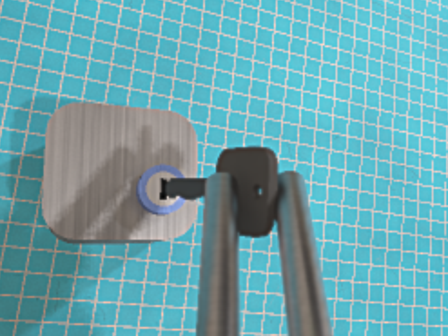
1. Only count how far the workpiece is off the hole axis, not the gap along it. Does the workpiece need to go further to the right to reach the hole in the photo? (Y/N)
Y

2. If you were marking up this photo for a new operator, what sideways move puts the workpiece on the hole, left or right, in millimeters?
Right, 2 mm

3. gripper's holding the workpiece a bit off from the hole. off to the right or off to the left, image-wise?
to the left

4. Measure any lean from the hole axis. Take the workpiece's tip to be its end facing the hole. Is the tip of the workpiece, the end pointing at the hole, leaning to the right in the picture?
No

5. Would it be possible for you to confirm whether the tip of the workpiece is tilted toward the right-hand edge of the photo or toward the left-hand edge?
It is tilted toward the left-hand edge.

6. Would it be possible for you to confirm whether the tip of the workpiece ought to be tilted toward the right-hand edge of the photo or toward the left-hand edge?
It ought to be tilted toward the right-hand edge.

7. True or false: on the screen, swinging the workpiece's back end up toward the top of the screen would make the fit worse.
False

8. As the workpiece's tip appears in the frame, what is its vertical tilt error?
Tip tilted up

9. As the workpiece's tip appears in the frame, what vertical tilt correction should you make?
Tip tilted down

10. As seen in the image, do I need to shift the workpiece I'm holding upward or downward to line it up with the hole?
upward

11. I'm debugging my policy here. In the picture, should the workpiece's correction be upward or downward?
Upward

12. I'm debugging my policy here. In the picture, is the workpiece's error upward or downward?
Downward
